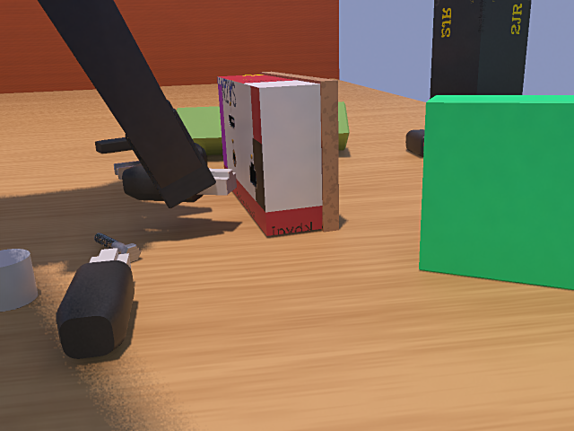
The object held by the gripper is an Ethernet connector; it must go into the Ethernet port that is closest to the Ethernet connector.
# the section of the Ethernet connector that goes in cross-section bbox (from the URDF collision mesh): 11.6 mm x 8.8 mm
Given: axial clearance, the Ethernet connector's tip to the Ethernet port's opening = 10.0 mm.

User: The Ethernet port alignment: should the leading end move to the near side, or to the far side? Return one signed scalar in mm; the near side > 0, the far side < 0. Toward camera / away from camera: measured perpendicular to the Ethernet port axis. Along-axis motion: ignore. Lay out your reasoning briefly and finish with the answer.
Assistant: Leading end at (231, 183), Ethernet port at (253, 176)
Gap along the axis ≈ 10.0 mm
Pushed straight in, it lands at (255, 181)
Its miss has a component of 1.9 px to the near side
Scale that way ≈ 0.49 px/mm
Offset = 1.9 / 0.49 = 3.9 mm
So: -3.9
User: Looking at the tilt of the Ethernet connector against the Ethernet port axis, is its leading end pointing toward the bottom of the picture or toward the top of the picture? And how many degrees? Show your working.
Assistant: Leading end at (231, 183)
30 mm back along its center line: (164, 181)
If it were straight, that would be at (156, 191)
The difference has a component of 9.2 px toward the top of the picture
At about 2.46 px/mm, that's 9.2 / 2.46 = 3.7 mm
Its tail end leans asin(3.7 / 30) = 7° that way, so its leading end points toward the bottom of the picture
So: 7° down
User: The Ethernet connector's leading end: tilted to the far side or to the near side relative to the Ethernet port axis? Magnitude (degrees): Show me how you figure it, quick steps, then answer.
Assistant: If it were straight, the Ethernet connector would be seen about 81° from end-on
It's seen about 111° from end-on
Its tail end leans 111 - 81 = 30° to the far side, so its leading end points to the near side
So: 30° to the near side
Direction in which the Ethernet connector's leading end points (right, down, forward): [0.97, 0.04, -0.25]
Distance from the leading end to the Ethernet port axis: 4.4 mm
